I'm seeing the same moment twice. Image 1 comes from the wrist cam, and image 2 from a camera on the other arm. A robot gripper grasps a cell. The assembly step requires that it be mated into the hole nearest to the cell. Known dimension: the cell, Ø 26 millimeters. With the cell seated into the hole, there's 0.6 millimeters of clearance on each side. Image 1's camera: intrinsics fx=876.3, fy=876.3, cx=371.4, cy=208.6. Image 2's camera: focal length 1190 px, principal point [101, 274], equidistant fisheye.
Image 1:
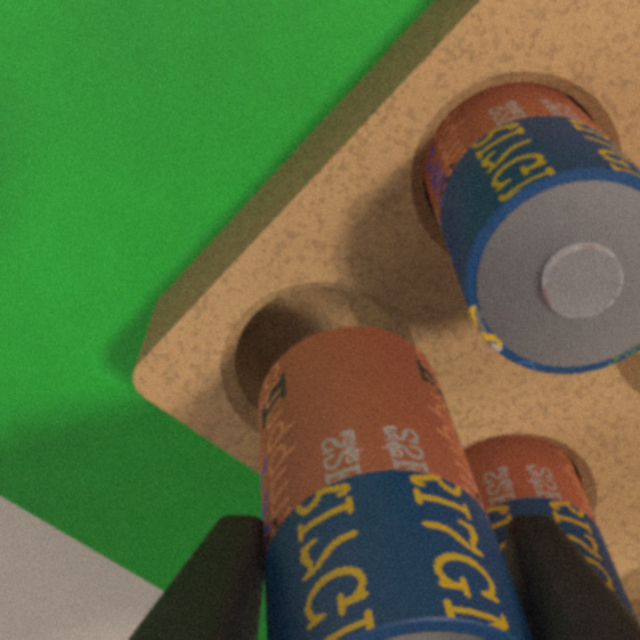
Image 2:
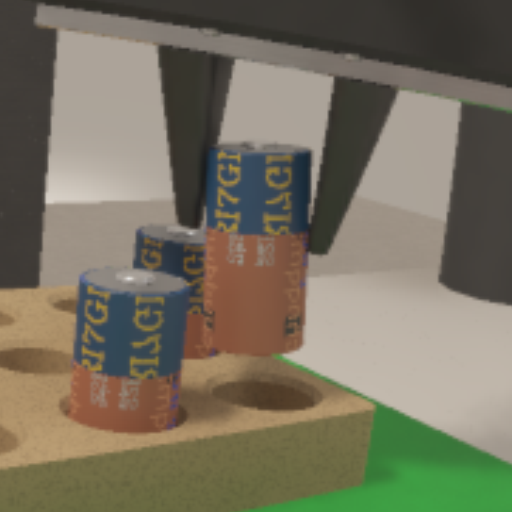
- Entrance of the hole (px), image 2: [264, 390]
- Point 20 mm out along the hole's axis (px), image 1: [322, 450]
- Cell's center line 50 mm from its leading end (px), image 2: [260, 147]
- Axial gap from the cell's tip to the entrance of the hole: 13.1 mm
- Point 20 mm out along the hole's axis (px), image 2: [273, 316]
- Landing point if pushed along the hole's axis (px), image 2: [247, 390]
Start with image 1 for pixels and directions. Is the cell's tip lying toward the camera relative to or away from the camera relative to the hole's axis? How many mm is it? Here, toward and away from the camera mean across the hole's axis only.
Toward, 2.5 mm
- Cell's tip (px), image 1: [349, 403]
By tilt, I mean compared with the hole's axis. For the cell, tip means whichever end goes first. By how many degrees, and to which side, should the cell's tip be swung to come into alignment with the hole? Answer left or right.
4 degrees, right
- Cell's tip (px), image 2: [253, 342]
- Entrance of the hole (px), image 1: [320, 369]
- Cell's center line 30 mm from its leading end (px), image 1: [381, 561]
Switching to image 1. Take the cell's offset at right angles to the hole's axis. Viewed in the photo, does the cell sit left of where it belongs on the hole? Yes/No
No
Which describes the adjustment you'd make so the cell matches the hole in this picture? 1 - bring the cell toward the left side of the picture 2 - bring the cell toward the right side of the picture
1
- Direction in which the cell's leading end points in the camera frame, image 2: [-0.01, 0.98, 0.21]
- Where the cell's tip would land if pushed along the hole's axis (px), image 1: [345, 354]
